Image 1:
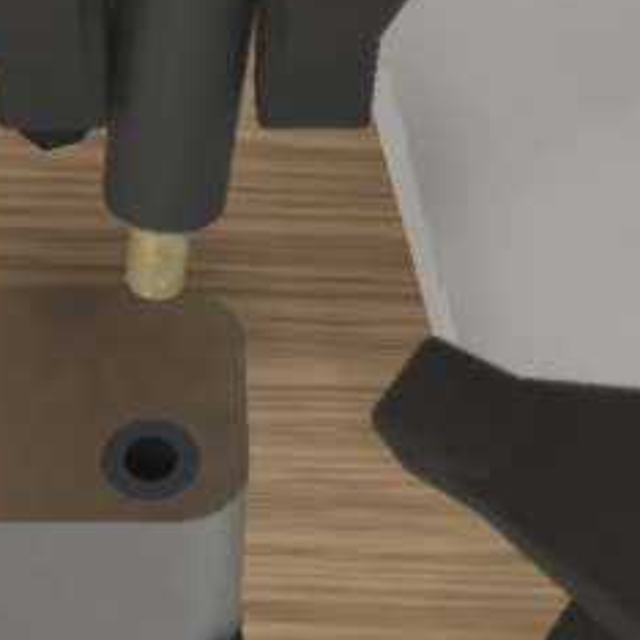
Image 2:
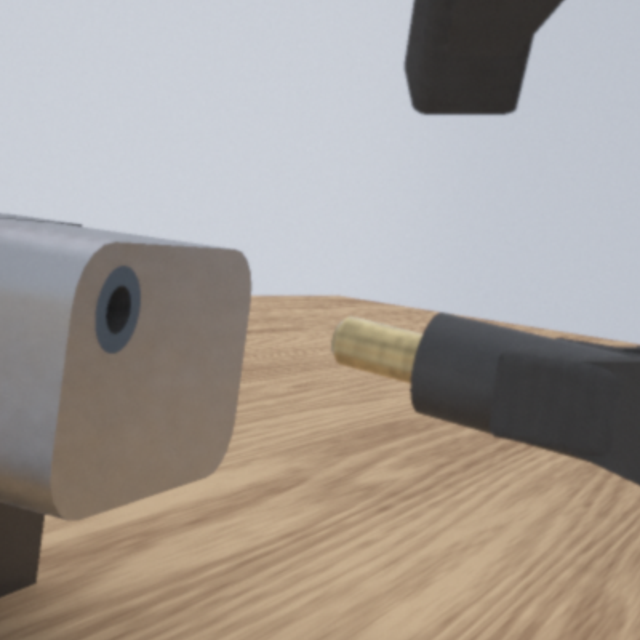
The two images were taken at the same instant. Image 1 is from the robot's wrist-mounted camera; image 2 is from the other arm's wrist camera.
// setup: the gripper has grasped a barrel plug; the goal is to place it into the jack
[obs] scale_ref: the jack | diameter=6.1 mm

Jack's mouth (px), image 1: (150, 459)
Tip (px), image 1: (154, 285)
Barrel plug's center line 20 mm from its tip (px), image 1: (173, 110)
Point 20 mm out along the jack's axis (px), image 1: (147, 337)
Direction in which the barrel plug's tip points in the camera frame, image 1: [-0.10, 0.76, 0.65]
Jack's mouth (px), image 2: (118, 309)
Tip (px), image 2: (339, 338)
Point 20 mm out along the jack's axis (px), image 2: (268, 336)
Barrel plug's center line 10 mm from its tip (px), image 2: (423, 360)
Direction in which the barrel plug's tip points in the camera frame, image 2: [-0.83, -0.18, 0.53]
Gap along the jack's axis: 29 mm
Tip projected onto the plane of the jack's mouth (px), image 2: (116, 299)
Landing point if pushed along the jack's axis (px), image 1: (158, 468)
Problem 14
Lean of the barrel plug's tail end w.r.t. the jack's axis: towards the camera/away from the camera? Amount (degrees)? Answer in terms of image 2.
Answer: 5° towards
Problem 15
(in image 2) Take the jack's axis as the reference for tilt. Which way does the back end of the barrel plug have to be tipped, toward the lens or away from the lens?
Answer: Away from the lens
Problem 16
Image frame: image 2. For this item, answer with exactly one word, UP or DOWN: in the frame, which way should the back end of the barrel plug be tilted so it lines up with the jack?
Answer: UP
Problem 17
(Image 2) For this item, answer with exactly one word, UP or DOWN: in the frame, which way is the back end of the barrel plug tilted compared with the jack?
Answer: DOWN
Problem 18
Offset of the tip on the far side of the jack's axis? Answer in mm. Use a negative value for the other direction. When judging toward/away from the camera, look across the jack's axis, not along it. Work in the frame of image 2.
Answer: -1
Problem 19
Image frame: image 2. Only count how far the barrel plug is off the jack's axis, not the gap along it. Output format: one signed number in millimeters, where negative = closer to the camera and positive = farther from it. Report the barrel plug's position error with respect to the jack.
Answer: -1
